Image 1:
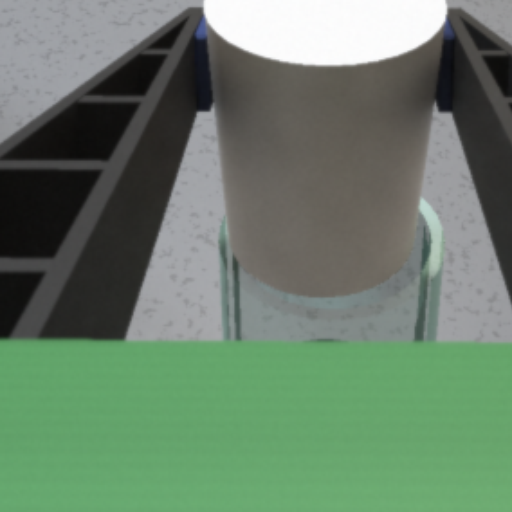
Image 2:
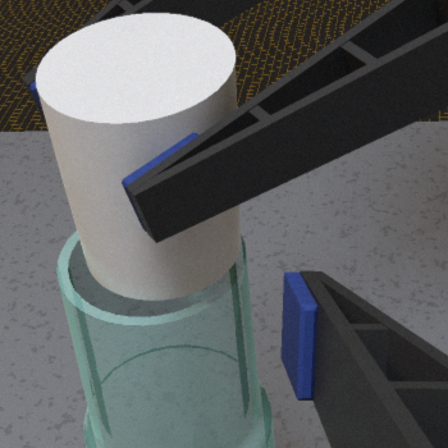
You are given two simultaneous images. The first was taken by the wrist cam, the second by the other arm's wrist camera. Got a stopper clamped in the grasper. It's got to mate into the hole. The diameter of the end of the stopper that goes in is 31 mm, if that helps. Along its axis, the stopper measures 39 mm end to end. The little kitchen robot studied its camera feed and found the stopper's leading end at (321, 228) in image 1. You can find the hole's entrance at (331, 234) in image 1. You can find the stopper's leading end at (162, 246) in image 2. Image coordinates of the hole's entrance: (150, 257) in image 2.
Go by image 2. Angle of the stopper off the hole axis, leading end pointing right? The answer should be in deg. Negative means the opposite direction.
0

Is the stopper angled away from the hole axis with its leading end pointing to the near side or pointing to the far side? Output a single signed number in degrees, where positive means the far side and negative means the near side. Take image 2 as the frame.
0

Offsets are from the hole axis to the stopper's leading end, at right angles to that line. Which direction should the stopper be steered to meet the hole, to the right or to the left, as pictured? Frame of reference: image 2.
It should be steered to the left.
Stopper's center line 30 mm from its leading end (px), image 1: (324, 61)
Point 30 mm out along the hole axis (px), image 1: (335, 71)
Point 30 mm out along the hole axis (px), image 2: (129, 126)
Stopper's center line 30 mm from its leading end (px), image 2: (142, 112)
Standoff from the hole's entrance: 2.9 mm
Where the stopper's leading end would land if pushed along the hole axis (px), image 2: (164, 258)
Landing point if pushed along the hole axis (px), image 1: (321, 243)
